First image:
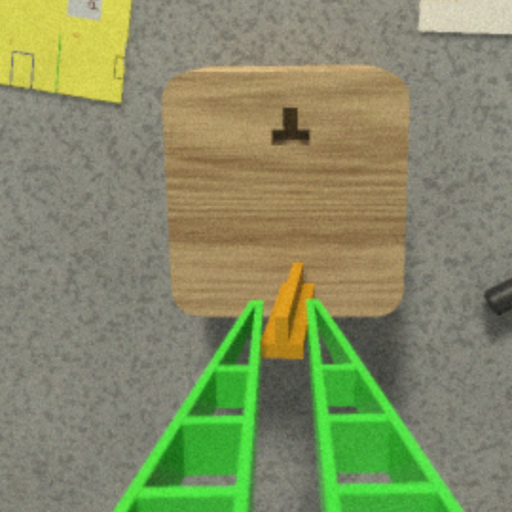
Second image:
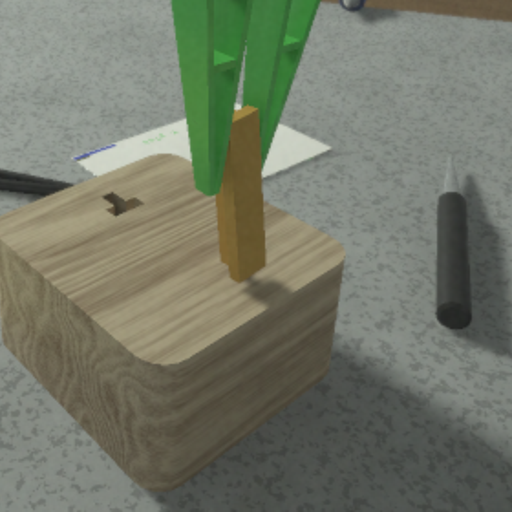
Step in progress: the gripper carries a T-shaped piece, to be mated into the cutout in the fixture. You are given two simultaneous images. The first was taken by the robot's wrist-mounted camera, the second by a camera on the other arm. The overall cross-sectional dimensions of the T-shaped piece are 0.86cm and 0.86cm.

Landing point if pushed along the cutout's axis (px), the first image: (298, 275)
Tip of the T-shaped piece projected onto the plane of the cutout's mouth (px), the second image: (238, 273)
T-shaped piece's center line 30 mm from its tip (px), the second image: (230, 146)
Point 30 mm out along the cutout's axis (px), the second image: (118, 96)
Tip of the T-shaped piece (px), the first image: (298, 278)
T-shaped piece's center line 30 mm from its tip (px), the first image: (286, 322)
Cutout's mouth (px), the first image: (290, 126)
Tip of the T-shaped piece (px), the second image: (238, 266)
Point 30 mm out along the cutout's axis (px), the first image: (287, 147)
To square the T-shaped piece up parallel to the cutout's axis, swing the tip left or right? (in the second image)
Left
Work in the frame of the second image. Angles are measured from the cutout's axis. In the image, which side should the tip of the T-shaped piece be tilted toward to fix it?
Left
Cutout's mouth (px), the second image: (118, 202)
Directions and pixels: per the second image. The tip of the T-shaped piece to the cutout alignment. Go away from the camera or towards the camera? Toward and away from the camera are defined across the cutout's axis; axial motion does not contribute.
Away
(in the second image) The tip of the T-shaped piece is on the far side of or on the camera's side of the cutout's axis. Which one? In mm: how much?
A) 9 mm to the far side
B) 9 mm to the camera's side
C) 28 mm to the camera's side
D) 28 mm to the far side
C
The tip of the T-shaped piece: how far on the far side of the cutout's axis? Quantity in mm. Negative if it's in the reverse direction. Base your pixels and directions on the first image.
40
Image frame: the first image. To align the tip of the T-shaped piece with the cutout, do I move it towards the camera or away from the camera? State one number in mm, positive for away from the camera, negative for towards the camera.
-40
